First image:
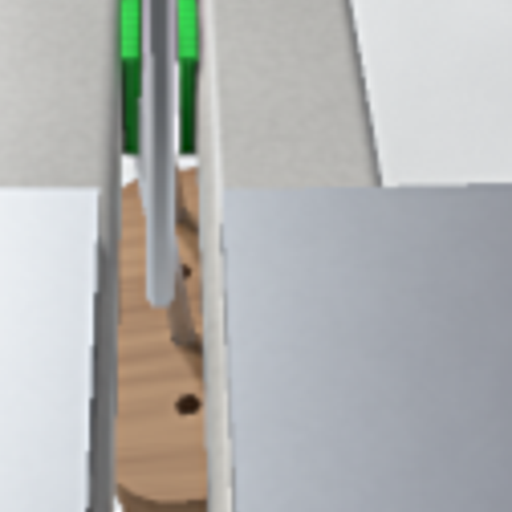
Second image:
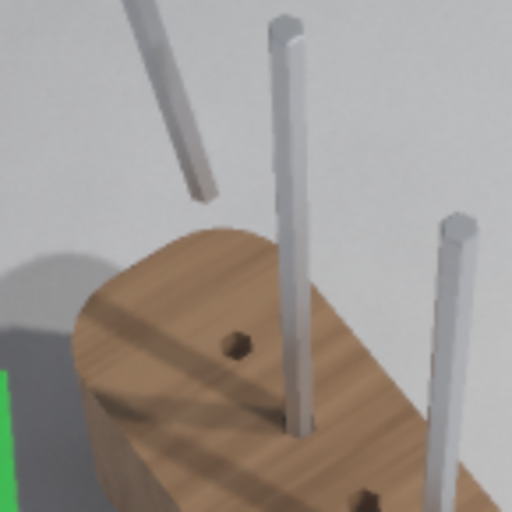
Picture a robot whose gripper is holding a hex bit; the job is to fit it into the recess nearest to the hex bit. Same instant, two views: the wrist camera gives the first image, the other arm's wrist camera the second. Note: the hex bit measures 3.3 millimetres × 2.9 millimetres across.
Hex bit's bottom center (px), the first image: (160, 298)
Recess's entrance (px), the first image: (188, 404)
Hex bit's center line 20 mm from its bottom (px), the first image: (160, 177)
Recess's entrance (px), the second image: (236, 345)
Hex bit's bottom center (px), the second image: (205, 190)
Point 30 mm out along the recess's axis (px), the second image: (225, 201)
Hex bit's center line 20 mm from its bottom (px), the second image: (172, 93)
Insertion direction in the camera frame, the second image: [0.01, 0.45, 0.89]
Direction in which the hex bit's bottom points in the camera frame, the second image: [0.11, 0.37, 0.92]
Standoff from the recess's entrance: 27.0 mm
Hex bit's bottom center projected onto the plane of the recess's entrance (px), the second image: (217, 321)
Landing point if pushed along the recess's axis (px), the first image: (189, 427)
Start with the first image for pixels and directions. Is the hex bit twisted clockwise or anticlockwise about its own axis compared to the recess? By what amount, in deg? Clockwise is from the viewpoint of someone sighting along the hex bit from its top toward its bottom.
Unclear from this view: somewhere between 11 degrees clockwise and 19 degrees anticlockwise. A closer look or another angle would help.
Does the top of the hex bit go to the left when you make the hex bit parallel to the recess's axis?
Yes
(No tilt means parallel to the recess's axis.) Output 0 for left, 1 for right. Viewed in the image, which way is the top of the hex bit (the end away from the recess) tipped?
1
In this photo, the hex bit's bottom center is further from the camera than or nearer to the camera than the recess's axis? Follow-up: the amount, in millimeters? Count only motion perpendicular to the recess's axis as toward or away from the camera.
3.8 mm nearer
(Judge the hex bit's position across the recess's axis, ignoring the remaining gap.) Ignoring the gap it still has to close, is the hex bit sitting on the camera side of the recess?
Yes
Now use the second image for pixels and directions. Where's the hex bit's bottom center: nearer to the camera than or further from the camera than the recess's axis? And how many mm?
3.3 mm further
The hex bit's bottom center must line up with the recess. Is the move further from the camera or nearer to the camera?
Nearer
